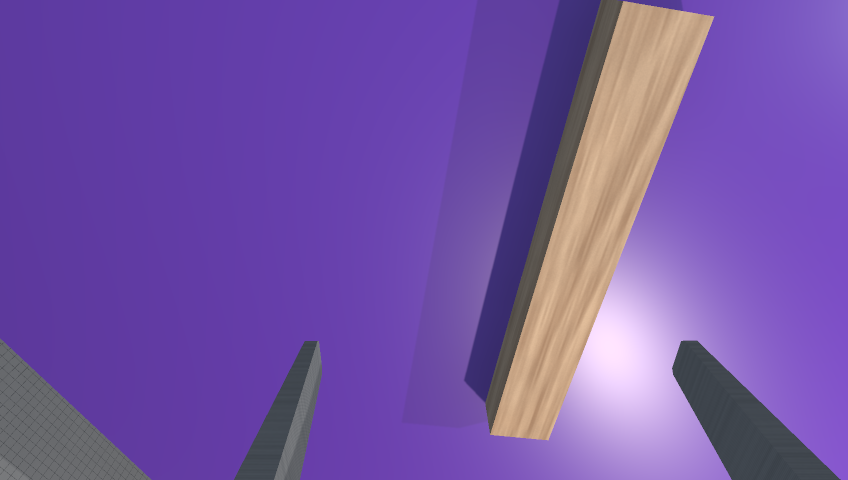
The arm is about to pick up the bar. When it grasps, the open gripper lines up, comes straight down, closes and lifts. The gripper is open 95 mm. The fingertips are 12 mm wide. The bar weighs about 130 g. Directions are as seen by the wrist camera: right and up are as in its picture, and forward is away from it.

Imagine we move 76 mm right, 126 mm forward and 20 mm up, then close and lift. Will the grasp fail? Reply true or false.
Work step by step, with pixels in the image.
Open fingertips: (517, 260) and (699, 260)
Their height above the table: 9 mm
Way in: clear.
The fingers overlap it by 16 mm from their tips.
Width at the pads: 36 mm
Once gripped, the pads press on it head-on.
Weight: about 130 g
Center of mass: (570, 259), 3 mm horizontally from the middle of where it's gripped
The pads can hold that.
Answer: false
